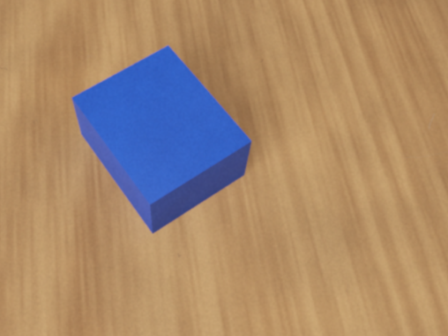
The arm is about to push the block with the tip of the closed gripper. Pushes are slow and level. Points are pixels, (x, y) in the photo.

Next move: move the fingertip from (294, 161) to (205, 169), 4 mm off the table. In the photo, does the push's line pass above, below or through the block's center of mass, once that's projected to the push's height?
Below it

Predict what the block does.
It slides, and turns clockwise by about 15° (seen from above).
